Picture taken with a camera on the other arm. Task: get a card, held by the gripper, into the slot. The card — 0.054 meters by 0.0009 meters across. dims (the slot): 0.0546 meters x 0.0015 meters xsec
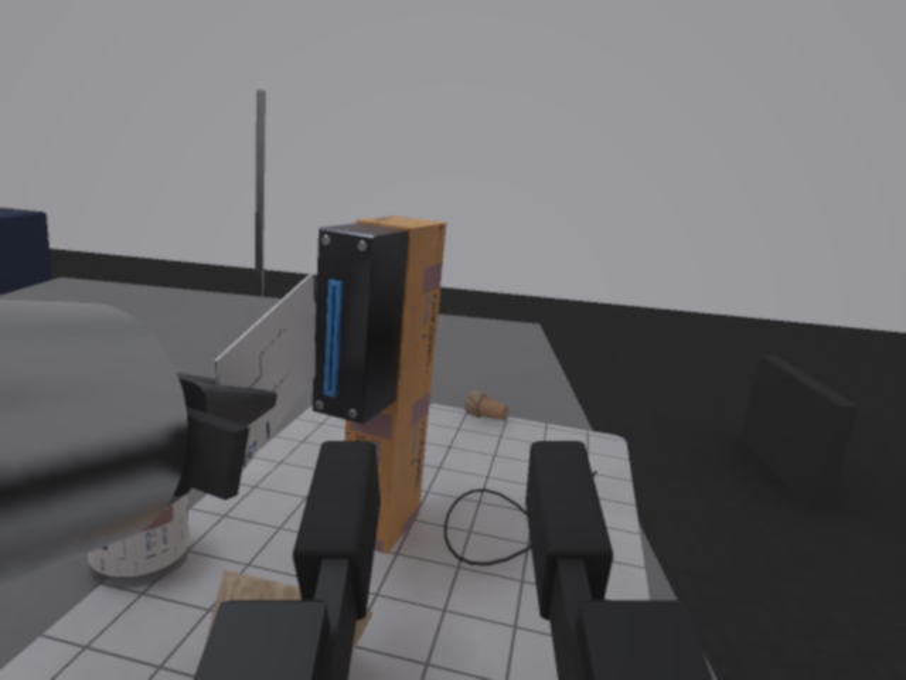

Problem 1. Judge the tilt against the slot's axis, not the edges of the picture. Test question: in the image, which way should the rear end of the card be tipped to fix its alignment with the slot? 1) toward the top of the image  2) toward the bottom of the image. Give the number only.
1

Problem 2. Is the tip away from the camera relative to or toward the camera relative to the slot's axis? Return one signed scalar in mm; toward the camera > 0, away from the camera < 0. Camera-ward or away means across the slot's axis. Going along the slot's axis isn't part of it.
4.1

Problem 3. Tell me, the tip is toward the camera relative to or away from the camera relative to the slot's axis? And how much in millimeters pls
toward, 4.1 mm

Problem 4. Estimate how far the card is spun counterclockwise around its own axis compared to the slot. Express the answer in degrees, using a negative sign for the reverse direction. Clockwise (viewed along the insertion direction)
-2.1

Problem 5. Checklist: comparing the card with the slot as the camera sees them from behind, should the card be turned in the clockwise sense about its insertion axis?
No

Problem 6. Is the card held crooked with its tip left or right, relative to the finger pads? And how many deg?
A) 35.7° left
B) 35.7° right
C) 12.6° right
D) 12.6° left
D

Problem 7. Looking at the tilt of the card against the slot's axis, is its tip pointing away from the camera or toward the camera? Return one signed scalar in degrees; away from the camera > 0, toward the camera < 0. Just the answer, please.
5.3

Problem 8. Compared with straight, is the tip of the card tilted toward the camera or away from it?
The tip is tilted 5.3° away from the camera.
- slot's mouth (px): (331, 340)
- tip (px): (313, 326)
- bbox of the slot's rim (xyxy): [328, 288, 335, 390]
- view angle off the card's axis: 33.3°
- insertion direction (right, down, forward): [0.35, -0.23, 0.91]
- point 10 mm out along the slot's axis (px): (320, 345)
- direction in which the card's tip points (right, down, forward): [0.17, -0.43, 0.89]
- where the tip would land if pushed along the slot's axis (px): (330, 320)
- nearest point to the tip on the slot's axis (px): (314, 347)
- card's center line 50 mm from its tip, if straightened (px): (243, 352)
